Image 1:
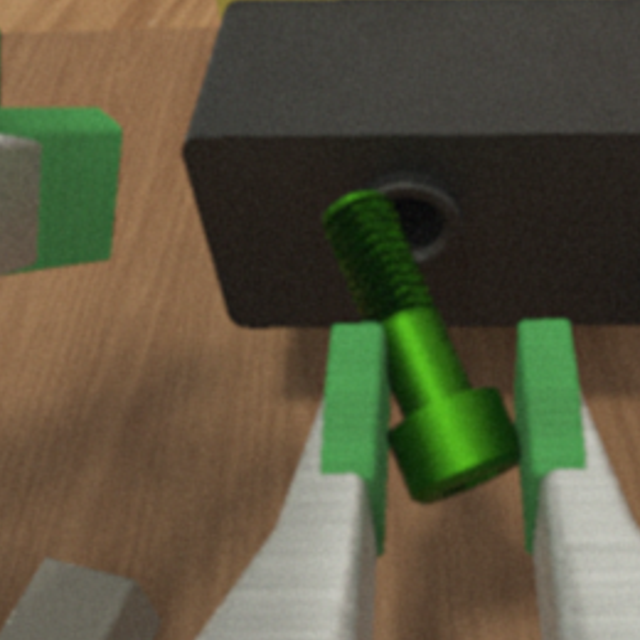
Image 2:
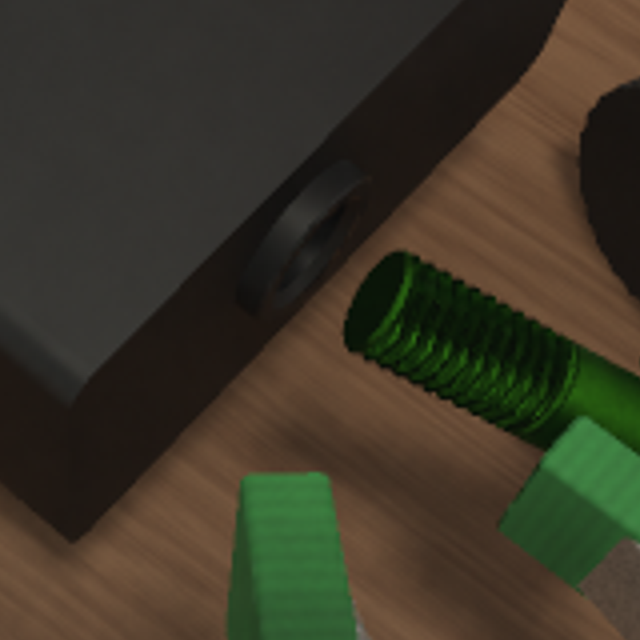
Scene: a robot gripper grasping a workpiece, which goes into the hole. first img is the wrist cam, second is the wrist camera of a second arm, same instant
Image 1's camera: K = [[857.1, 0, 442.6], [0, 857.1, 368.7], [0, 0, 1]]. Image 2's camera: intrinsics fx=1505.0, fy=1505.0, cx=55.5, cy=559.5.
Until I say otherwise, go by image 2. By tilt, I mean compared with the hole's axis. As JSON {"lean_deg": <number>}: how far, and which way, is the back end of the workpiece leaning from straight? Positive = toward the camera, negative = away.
{"lean_deg": -31.3}
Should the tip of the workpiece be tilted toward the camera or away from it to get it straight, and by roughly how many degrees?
Away from the camera, 31.3°
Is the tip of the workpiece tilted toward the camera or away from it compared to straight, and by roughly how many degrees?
Toward the camera, 31.3°
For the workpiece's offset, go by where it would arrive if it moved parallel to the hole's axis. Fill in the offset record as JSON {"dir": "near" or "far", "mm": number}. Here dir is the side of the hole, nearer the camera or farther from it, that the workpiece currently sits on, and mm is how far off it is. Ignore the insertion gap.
{"dir": "near", "mm": 15.8}
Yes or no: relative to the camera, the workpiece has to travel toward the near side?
No
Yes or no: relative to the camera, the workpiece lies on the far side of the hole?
No
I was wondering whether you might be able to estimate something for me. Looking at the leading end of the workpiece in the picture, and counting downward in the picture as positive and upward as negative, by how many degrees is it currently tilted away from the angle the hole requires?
+8.7°
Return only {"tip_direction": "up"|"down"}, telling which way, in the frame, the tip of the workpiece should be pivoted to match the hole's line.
{"tip_direction": "up"}
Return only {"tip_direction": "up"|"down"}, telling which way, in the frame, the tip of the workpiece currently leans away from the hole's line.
{"tip_direction": "down"}
